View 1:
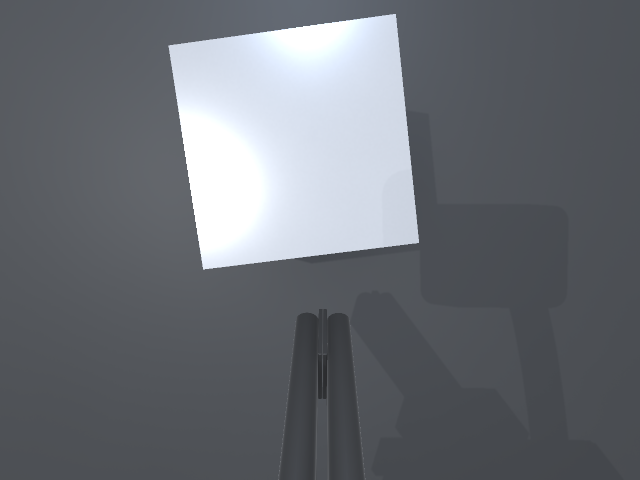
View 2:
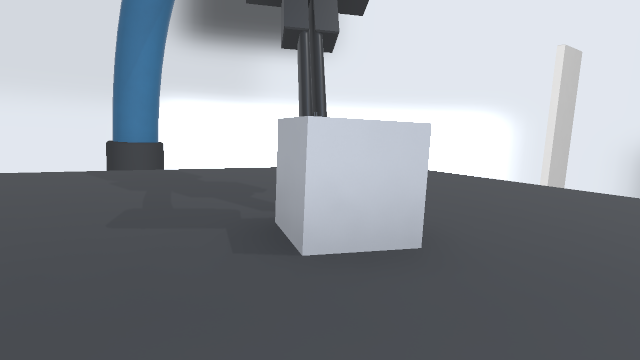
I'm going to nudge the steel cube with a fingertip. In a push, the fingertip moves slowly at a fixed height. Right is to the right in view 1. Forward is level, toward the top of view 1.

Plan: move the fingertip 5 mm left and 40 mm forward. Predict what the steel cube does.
It slides along with almost no turn.

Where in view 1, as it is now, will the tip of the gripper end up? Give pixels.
(304, 202)

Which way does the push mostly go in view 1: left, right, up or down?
up

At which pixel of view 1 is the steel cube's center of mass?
(303, 165)
